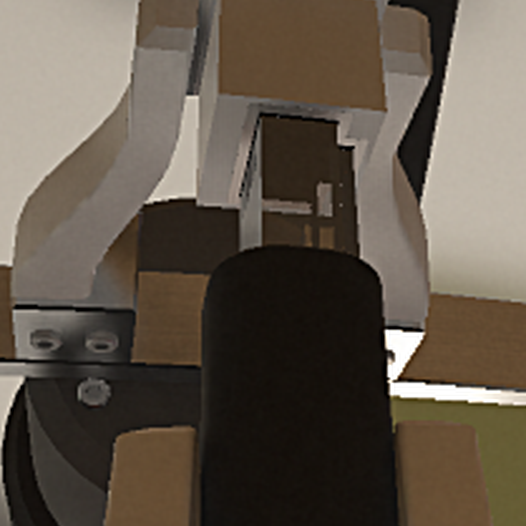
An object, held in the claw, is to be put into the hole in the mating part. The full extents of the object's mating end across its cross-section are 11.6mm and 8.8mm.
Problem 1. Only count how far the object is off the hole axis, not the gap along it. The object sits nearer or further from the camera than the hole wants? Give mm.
Nearer, 4 mm.
